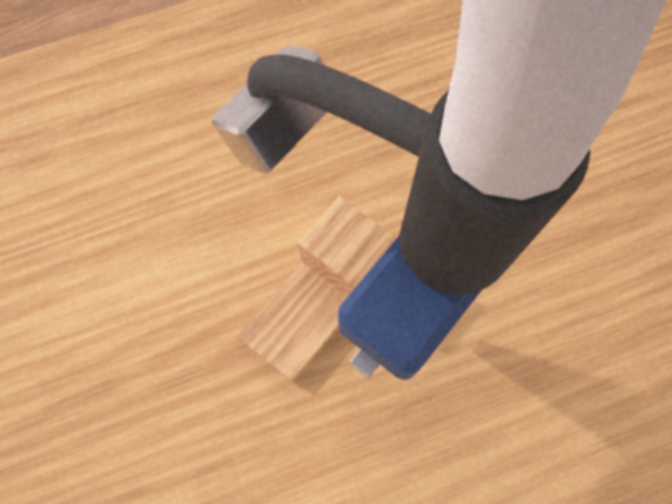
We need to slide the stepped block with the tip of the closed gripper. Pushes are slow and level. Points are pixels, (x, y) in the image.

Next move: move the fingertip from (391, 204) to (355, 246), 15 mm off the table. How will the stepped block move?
It slides along with almost no turn.
